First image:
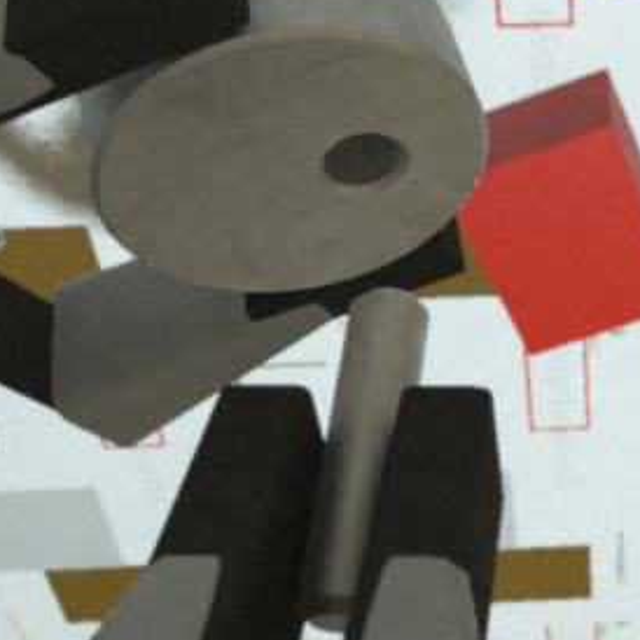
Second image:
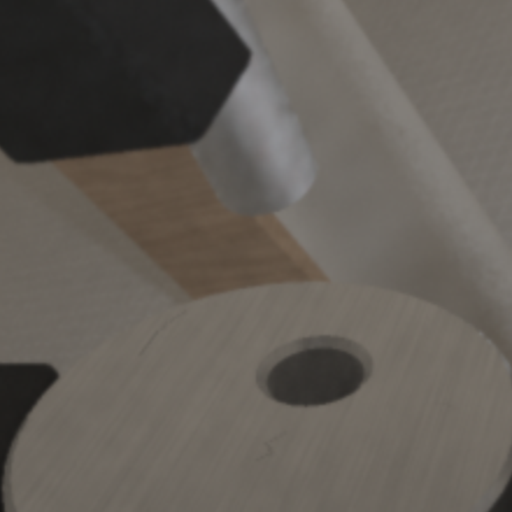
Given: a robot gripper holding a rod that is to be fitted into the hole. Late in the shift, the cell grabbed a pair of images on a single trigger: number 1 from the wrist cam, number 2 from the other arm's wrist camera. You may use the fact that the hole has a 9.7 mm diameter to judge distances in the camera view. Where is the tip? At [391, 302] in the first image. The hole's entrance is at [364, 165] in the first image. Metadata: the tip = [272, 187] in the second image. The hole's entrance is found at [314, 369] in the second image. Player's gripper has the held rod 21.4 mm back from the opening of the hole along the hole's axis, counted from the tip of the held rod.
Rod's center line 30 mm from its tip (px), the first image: [352, 552]
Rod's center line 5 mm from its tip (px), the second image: [252, 148]
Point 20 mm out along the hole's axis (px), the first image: [402, 292]
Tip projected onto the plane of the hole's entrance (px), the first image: [350, 165]
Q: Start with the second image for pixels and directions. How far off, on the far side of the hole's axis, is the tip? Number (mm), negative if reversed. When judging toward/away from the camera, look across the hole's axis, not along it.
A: -1.0
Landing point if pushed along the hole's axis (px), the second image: [302, 377]
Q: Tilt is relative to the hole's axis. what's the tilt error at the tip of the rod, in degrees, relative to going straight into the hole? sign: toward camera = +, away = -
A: -17°
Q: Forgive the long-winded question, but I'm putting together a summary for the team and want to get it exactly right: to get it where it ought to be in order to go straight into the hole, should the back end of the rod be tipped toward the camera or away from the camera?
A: Away
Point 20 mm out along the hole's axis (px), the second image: [289, 194]
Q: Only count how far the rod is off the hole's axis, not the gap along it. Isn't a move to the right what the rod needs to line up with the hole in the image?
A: Yes
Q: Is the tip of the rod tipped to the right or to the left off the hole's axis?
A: Right
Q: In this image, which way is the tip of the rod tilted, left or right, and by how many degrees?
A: Right, 13 degrees
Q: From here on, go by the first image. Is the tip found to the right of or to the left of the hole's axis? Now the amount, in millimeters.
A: Left, 1.6 mm
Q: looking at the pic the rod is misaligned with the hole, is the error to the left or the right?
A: to the left
